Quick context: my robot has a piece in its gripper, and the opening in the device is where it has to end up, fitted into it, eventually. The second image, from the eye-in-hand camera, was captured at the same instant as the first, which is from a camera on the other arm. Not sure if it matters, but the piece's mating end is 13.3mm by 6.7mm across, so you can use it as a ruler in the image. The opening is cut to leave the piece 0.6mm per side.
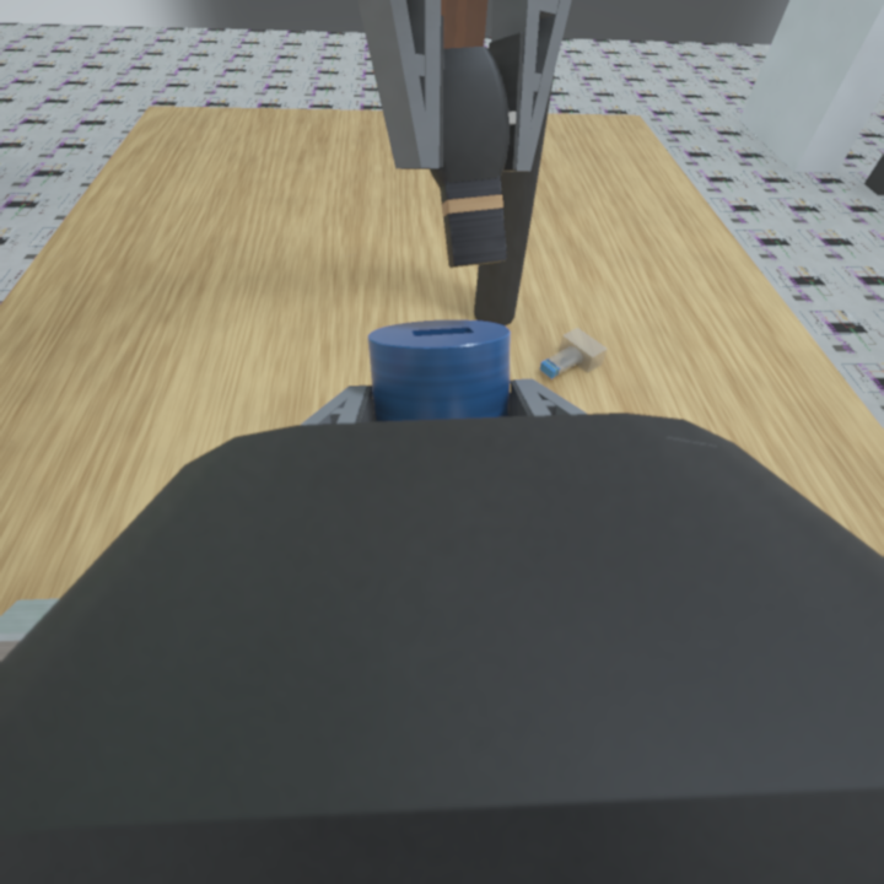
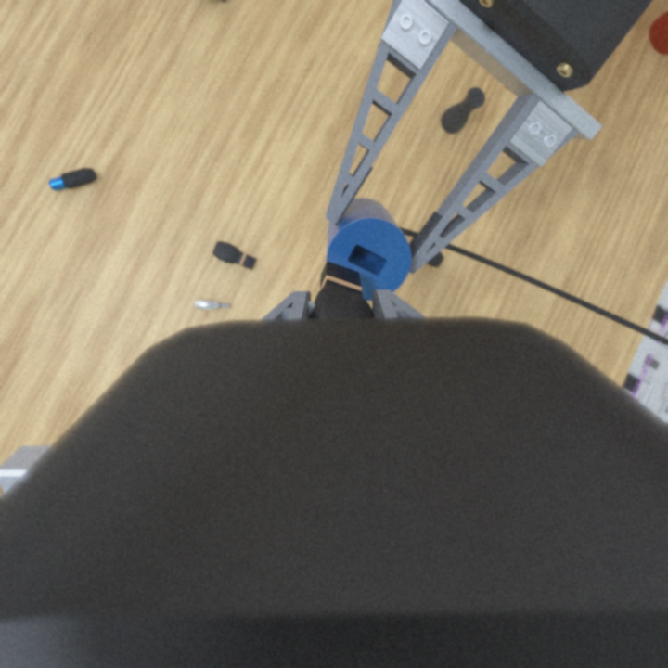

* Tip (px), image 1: (477, 264)
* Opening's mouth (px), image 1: (442, 331)
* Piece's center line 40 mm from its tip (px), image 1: (458, 77)
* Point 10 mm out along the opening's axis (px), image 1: (441, 289)
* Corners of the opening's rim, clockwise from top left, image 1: (411, 330), (469, 327), (474, 333), (413, 336)
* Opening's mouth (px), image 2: (367, 260)
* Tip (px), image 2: (339, 273)
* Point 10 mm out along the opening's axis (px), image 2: (369, 268)
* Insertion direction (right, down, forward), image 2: [-0.01, -0.46, 0.89]
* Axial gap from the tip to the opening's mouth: 14.8 mm
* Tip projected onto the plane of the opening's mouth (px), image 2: (339, 261)
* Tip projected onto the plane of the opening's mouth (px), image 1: (478, 325)
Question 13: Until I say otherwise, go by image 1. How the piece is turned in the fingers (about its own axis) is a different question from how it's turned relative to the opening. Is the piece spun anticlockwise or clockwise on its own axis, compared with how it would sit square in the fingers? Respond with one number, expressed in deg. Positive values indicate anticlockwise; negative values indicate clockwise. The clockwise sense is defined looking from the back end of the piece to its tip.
-23
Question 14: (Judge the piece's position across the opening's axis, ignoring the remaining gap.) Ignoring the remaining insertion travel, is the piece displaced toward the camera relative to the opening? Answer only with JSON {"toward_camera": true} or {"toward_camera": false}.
{"toward_camera": false}
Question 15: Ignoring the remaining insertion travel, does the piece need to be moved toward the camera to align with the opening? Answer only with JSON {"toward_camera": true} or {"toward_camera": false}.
{"toward_camera": true}
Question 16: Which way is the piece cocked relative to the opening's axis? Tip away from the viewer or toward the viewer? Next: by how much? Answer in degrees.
Toward, 7 degrees
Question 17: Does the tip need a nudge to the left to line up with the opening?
Yes
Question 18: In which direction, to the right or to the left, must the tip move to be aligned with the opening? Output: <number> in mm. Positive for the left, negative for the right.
8.9
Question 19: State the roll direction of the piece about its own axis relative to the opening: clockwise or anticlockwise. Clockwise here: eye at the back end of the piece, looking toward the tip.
Anticlockwise
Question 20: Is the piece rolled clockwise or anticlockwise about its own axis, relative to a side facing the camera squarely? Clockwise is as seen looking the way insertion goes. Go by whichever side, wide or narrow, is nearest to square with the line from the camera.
Anticlockwise
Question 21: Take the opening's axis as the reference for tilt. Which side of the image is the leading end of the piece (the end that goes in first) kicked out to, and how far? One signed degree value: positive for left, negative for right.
-5°
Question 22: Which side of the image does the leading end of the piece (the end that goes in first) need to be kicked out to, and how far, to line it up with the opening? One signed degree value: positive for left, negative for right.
5°
